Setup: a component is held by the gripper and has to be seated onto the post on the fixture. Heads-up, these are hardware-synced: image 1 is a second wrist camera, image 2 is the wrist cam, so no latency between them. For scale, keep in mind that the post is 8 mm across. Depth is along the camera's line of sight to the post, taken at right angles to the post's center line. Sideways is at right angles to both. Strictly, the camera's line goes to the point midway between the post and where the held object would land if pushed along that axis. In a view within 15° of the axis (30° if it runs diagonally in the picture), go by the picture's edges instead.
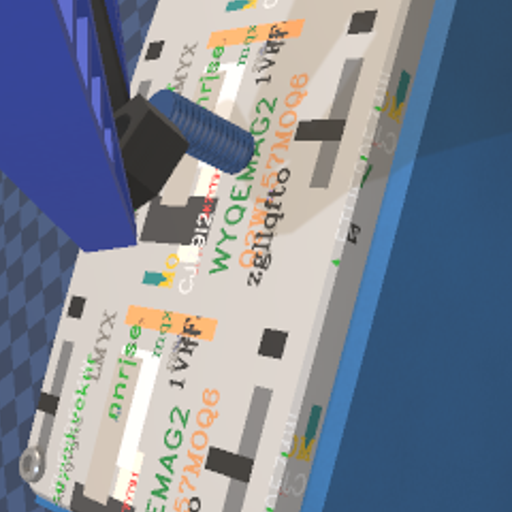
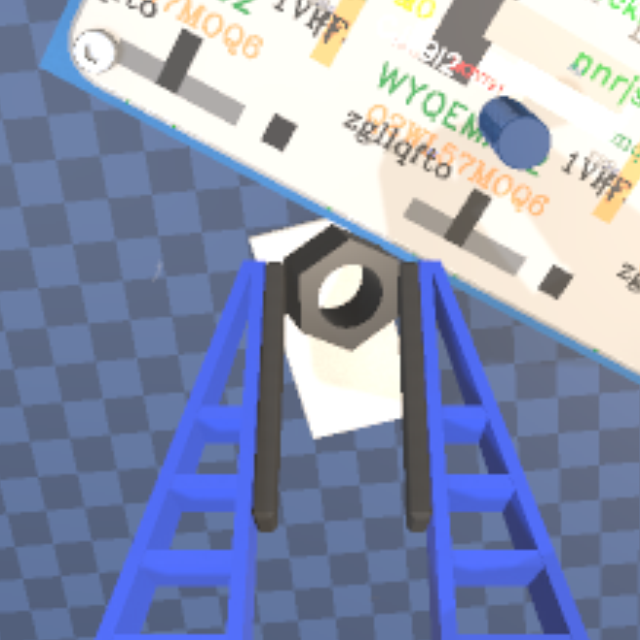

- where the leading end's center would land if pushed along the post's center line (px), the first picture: [239, 217]
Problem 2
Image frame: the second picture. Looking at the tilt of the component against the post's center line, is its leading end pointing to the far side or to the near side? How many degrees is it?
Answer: 8 degrees to the near side
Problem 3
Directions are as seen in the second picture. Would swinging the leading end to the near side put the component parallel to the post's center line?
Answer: no
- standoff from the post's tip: 16.0 mm
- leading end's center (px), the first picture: [147, 175]
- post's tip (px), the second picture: [524, 143]
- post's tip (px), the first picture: [156, 110]
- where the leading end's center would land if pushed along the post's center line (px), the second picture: [333, 239]
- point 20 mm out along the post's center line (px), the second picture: [556, 178]
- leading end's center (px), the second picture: [332, 277]
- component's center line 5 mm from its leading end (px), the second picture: [345, 291]
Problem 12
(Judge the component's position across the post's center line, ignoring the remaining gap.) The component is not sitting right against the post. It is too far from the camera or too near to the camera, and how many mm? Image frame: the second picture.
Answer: Too far from the camera, by 4.1 mm.
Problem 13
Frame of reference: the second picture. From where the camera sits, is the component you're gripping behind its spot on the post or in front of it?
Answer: Behind
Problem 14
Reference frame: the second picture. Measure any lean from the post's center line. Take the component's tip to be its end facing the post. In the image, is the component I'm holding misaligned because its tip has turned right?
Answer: No
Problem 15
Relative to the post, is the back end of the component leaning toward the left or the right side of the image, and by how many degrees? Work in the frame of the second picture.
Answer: Toward the right side, 19 degrees
